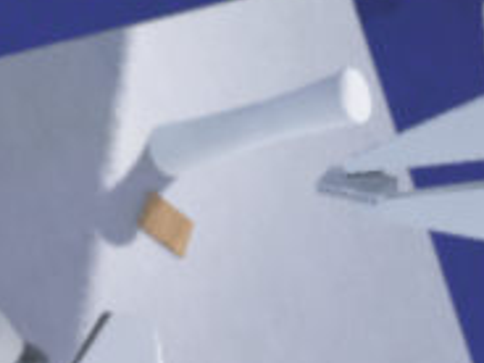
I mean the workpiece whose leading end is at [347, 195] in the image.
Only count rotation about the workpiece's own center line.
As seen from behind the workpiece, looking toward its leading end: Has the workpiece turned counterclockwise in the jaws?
Yes
